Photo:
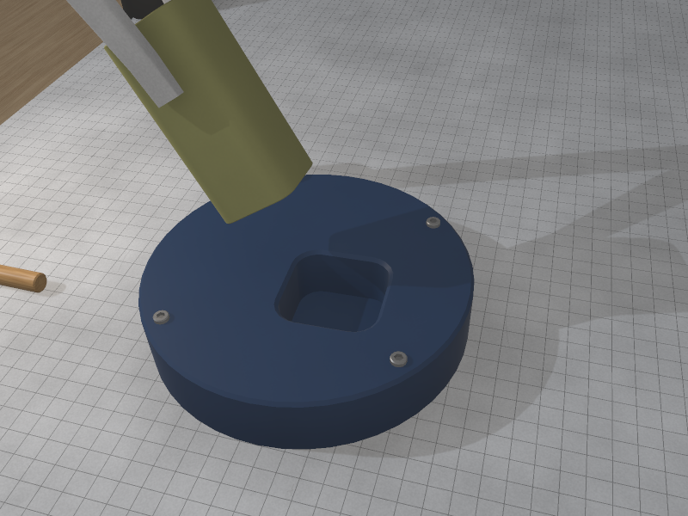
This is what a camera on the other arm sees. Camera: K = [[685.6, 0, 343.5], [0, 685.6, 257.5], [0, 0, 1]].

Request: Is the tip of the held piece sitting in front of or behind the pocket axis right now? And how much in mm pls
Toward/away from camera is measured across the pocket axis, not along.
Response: behind, 22 mm

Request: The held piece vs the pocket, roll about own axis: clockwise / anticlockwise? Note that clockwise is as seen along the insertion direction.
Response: anticlockwise

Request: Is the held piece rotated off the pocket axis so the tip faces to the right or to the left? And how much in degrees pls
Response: right, 27°

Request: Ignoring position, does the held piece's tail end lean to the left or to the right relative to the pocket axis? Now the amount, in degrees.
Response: left, 27°

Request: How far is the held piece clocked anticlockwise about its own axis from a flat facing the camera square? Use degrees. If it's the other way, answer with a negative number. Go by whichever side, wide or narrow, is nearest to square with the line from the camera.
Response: -32

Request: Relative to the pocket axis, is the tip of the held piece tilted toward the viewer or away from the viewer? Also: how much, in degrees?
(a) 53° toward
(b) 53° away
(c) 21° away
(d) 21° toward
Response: d

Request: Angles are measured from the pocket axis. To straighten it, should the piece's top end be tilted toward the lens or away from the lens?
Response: Toward the lens, 21 degrees.

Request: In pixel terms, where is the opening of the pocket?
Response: (334,288)

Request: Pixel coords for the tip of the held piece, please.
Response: (270,193)

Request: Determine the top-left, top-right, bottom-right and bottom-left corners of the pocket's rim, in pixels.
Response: (301,249), (393,262), (372,333), (271,315)

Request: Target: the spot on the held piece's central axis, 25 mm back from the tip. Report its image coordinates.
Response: (235,139)

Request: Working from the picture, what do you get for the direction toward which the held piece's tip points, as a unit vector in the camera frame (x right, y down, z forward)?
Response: [0.51, 0.79, 0.34]

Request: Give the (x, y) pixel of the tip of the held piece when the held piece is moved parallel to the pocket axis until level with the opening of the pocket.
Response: (278,258)
